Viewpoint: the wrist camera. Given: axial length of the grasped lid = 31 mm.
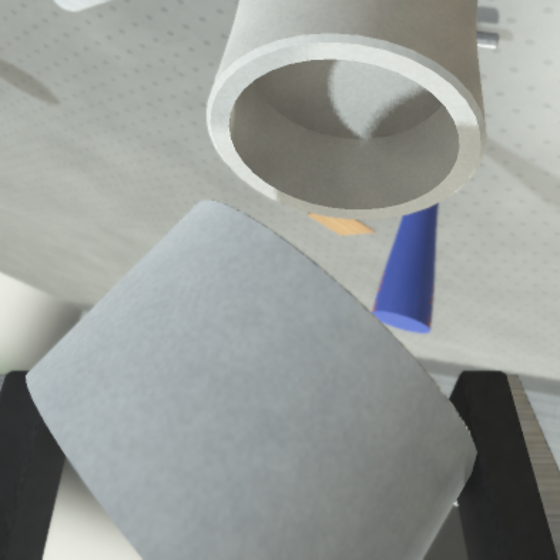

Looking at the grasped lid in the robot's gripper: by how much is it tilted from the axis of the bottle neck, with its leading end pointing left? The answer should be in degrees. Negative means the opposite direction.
-32
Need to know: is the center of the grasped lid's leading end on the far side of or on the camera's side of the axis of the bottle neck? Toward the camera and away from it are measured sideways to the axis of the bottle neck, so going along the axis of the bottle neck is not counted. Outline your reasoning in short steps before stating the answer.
Leading end at (319, 327), bottle neck at (340, 143)
Gap along the axis ≈ 24.8 mm
Pushed straight on, it lands at (335, 186)
Its miss has a component of 43.7 px away from the camera
Scale that way ≈ 3.66 px/mm
Offset = 43.7 / 3.66 = 11.9 mm
Final answer: Far side
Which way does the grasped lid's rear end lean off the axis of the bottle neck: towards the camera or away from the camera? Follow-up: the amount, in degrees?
10° away
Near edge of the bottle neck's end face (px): (351, 43)
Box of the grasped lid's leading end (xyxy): [197, 198, 477, 466]
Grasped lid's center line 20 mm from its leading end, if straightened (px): (300, 491)
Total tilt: 33°
